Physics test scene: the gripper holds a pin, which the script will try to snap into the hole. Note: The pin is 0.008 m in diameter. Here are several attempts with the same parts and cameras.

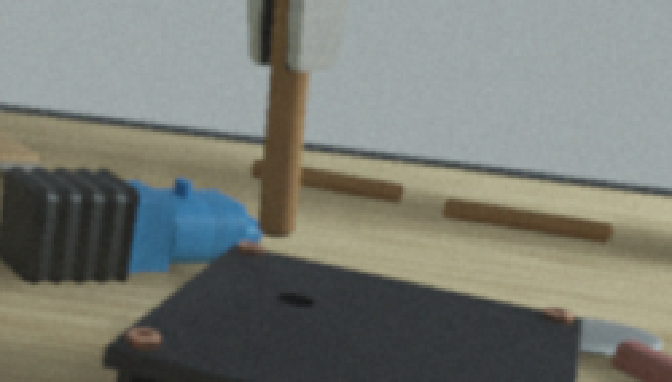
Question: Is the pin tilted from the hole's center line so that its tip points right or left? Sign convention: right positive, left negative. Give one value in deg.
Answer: 6
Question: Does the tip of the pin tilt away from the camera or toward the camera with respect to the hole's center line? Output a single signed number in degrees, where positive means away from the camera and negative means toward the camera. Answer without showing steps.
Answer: 0
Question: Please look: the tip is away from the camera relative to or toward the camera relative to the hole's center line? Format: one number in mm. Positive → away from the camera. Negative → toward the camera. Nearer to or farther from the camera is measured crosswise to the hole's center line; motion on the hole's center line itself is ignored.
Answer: 8
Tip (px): (275, 235)

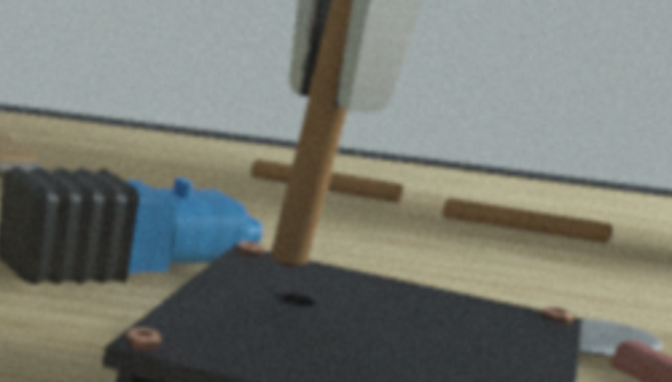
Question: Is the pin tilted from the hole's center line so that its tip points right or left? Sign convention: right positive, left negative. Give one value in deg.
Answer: -3
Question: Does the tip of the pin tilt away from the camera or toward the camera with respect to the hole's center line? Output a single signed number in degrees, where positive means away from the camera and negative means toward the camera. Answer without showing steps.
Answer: 8
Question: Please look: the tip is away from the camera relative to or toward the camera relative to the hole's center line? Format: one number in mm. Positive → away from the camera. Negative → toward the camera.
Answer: 3
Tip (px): (287, 261)
